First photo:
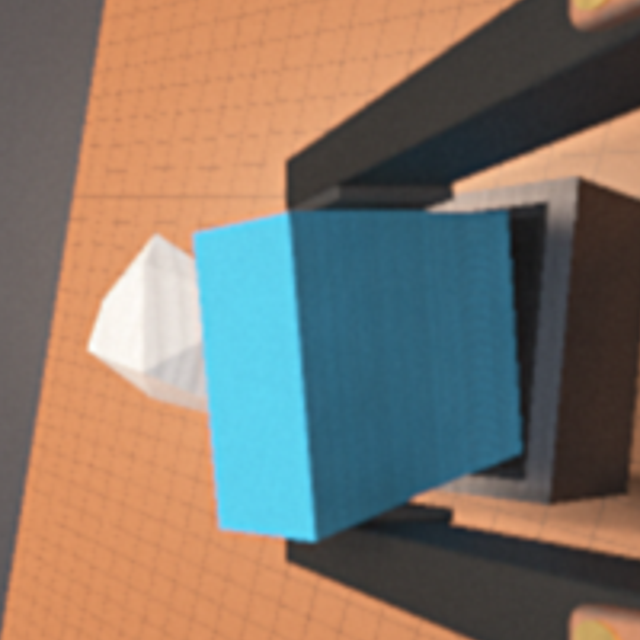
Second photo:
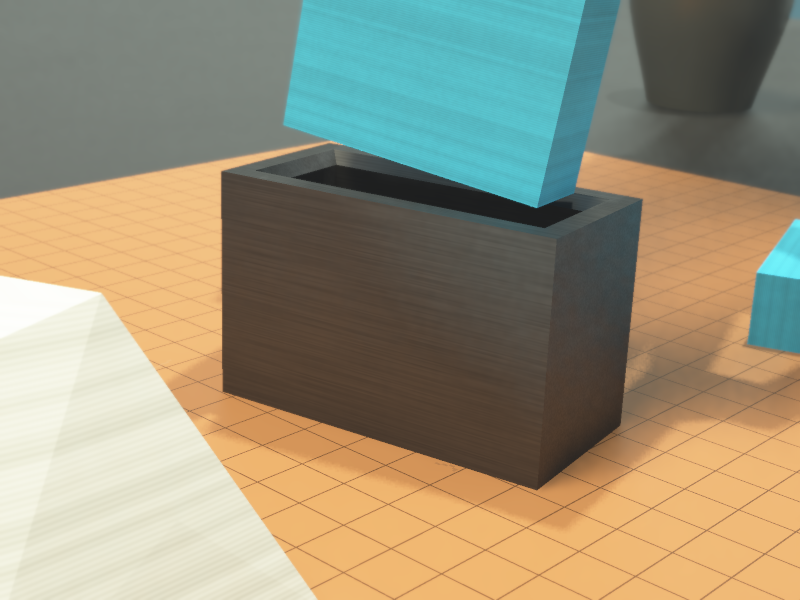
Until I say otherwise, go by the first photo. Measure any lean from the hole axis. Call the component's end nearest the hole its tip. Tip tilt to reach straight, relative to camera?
4° toward the camera.
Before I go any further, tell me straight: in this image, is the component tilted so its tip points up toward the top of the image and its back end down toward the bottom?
Yes
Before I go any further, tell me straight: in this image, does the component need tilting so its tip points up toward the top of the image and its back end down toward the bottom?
No
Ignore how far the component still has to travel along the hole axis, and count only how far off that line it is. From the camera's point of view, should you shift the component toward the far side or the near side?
The far side
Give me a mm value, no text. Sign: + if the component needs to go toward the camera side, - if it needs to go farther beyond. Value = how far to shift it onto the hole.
-1.0
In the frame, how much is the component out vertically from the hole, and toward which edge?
1.4 mm, toward the top edge
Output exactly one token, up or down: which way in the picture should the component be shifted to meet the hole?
down
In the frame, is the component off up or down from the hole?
up
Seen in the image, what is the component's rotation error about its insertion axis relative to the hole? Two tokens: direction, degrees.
anticlockwise 4
